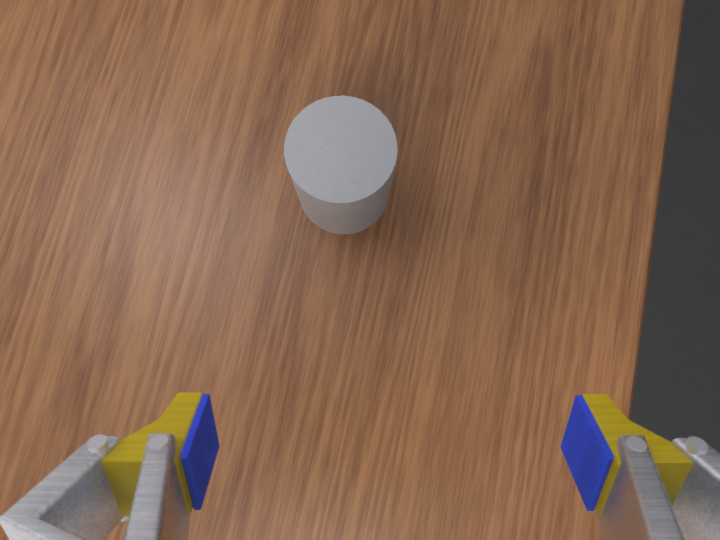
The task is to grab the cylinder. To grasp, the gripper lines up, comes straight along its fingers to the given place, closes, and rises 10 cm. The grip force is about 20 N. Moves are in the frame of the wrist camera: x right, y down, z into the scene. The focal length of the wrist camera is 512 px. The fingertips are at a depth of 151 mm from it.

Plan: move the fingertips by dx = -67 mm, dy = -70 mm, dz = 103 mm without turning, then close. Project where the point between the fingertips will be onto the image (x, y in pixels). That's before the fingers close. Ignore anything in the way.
(244, 218)

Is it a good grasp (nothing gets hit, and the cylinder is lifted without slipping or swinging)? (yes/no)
no

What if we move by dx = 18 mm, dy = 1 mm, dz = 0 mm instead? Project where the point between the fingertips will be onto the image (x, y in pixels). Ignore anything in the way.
(453, 422)

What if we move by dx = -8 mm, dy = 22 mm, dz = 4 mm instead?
(364, 488)

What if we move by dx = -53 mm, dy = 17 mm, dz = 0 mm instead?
(213, 479)

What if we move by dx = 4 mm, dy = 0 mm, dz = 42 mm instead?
(394, 387)

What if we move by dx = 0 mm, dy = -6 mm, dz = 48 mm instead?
(383, 368)

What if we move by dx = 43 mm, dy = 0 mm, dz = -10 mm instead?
(548, 430)

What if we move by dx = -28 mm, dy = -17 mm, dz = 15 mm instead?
(301, 355)
